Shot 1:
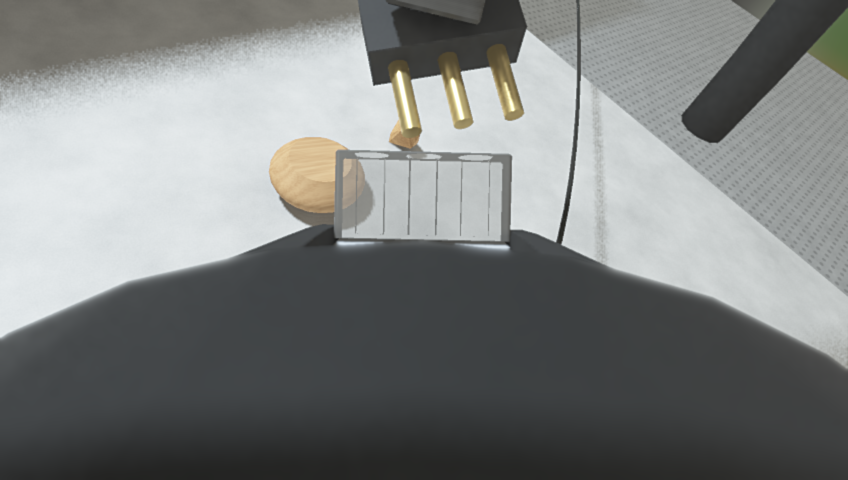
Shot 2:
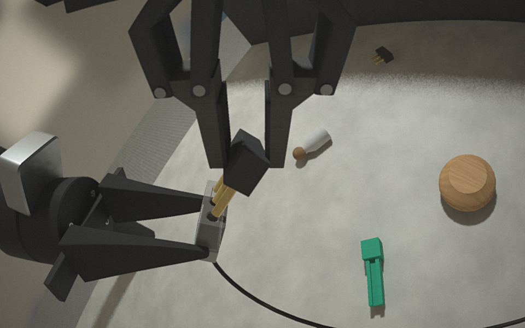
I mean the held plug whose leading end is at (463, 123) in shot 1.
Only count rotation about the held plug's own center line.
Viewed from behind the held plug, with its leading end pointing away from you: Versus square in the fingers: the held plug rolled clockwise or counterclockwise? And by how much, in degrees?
9° counterclockwise
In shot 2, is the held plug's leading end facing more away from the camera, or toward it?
Away
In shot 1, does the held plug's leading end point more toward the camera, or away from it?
Toward
